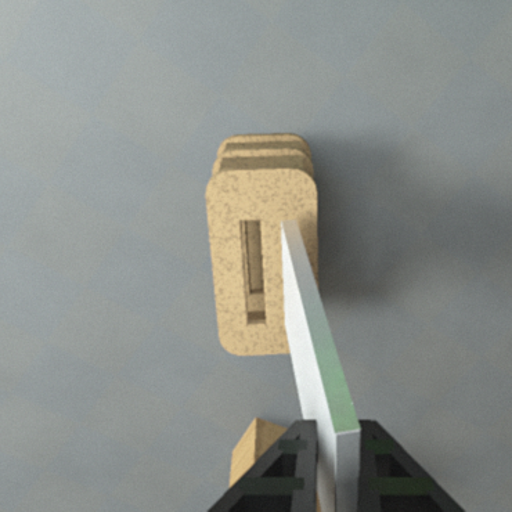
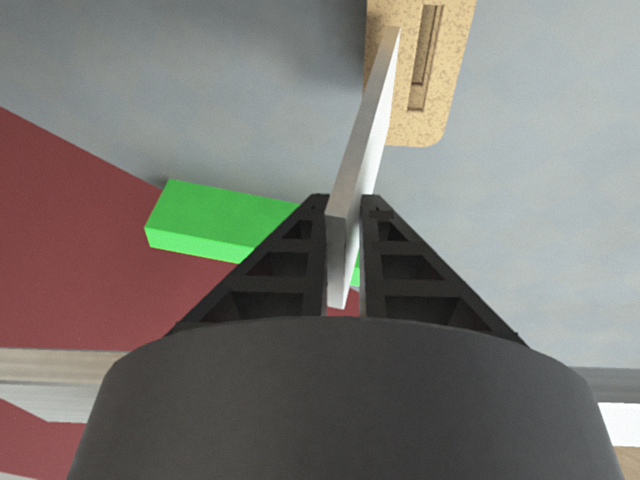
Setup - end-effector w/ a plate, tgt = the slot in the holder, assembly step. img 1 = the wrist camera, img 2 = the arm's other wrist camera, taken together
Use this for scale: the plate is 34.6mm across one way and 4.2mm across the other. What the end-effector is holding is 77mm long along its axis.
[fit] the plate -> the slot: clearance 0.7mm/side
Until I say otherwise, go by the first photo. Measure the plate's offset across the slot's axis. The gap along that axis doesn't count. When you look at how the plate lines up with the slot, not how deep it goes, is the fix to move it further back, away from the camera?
Yes

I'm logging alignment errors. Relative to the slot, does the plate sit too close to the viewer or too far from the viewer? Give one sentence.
It sits too close to the viewer.

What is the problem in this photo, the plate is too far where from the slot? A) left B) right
B

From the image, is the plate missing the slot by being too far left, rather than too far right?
No

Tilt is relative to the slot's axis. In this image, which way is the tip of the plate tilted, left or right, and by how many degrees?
Left, 6 degrees

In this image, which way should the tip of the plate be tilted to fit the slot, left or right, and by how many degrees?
Right, 6 degrees

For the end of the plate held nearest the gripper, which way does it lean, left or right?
right
